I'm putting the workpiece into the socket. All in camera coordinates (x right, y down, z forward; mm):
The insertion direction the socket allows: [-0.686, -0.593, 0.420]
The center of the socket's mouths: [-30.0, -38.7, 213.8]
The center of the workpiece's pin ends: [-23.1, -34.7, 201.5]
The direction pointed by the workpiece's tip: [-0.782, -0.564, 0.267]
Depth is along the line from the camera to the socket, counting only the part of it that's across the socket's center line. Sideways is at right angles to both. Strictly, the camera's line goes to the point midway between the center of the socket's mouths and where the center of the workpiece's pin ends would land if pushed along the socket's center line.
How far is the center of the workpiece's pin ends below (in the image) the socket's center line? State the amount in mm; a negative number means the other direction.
-2
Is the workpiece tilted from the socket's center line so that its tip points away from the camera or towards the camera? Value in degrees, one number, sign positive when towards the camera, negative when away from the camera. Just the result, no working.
10
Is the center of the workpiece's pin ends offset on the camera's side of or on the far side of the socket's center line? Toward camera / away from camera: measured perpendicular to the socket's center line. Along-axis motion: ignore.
Camera's side
